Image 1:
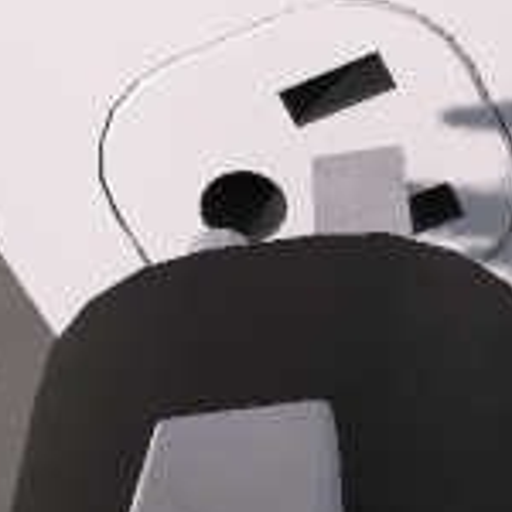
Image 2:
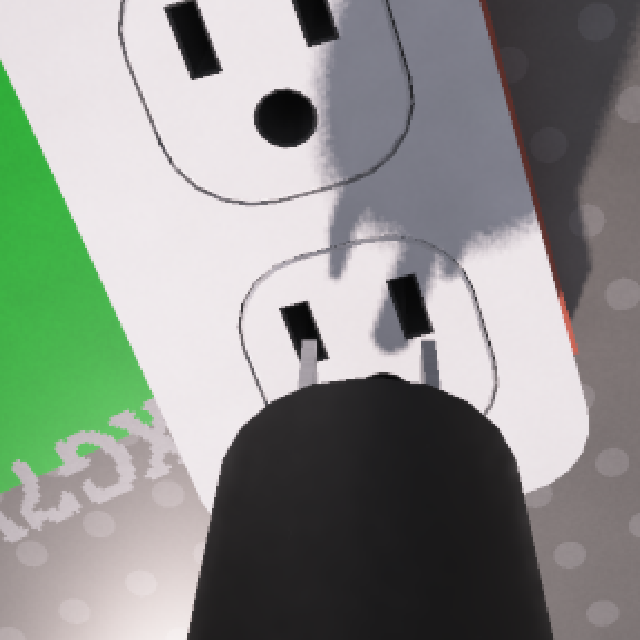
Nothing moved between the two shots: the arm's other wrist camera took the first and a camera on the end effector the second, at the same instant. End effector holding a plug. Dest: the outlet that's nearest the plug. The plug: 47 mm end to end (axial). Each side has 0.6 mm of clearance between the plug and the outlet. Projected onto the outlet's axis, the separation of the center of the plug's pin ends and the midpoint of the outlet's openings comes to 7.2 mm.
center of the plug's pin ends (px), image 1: (300, 240)
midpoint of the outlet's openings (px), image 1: (312, 179)
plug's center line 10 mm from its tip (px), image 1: (301, 337)
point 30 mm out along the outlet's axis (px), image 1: (312, 490)
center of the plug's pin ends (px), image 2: (368, 401)
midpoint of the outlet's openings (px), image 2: (369, 356)
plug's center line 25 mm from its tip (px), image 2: (369, 584)
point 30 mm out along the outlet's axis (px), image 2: (369, 559)
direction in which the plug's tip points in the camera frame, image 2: [0.00, -0.35, 0.94]
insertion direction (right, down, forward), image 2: [0.00, -0.36, 0.93]
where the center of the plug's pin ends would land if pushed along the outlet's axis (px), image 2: (369, 362)
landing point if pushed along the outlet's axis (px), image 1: (301, 180)

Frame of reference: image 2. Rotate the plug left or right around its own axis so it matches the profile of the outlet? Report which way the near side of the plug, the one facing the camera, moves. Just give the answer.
left

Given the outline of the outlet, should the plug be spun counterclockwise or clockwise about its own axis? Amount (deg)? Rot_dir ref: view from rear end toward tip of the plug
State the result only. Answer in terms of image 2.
counterclockwise, 17°

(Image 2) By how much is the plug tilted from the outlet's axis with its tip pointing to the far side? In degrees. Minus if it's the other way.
1

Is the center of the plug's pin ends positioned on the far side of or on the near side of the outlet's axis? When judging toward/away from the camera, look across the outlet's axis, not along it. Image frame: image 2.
far side

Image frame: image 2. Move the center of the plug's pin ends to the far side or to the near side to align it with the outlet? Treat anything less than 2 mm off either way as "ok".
ok

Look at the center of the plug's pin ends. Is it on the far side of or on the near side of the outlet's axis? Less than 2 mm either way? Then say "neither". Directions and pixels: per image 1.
neither
